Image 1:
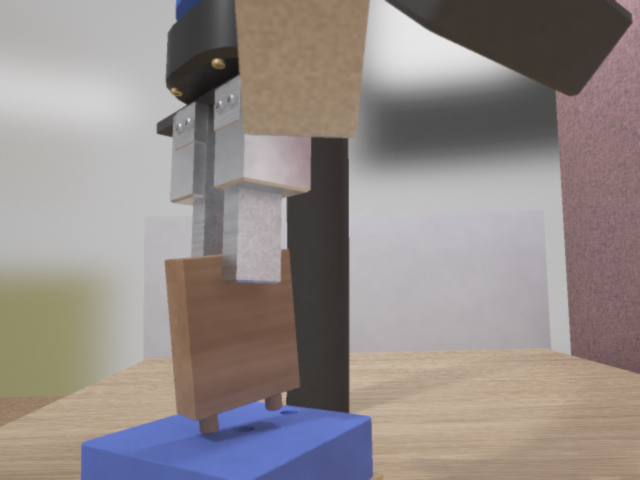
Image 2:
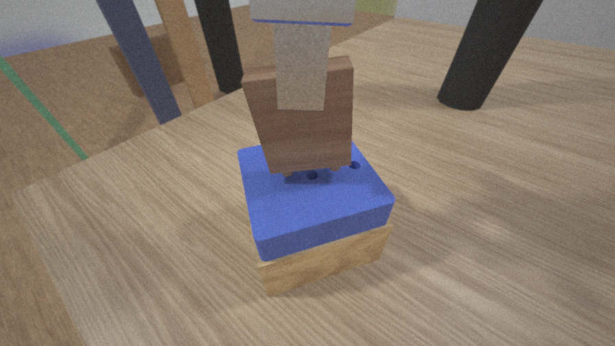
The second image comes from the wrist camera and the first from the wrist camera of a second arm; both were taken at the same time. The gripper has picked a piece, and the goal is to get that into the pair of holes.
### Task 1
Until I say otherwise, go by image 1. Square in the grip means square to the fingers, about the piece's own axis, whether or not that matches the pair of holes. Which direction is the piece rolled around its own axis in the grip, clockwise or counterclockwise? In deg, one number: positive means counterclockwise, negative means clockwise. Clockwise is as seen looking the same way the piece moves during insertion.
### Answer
2
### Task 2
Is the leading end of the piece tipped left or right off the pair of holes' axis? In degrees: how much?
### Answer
4° right
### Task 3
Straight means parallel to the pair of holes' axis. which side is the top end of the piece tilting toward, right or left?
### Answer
left
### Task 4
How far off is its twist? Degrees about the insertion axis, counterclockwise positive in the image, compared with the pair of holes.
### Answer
-16
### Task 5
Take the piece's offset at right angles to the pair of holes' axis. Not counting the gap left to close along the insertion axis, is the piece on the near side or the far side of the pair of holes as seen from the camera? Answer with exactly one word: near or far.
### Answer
near
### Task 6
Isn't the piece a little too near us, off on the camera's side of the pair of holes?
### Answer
Yes
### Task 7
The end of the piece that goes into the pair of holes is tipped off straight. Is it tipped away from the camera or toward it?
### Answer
away
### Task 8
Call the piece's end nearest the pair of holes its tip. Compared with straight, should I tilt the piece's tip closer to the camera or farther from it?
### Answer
Closer to the camera.
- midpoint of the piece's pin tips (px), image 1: (243, 419)
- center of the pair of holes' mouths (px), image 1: (268, 420)
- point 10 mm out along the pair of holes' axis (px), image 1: (267, 395)
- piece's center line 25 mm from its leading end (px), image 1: (238, 355)
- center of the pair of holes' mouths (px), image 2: (333, 169)
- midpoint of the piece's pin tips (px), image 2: (311, 170)
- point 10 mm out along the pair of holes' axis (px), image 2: (334, 158)
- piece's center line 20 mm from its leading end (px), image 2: (307, 146)
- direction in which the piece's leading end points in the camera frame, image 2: [0.11, 0.68, 0.72]
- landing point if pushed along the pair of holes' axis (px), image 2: (311, 174)
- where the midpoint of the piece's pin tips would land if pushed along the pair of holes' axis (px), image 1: (243, 429)
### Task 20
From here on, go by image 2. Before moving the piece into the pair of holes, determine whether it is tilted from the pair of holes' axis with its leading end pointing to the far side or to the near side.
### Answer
far side
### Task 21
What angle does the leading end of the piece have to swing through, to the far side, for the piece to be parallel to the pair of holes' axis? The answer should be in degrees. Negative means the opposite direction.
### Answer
-2
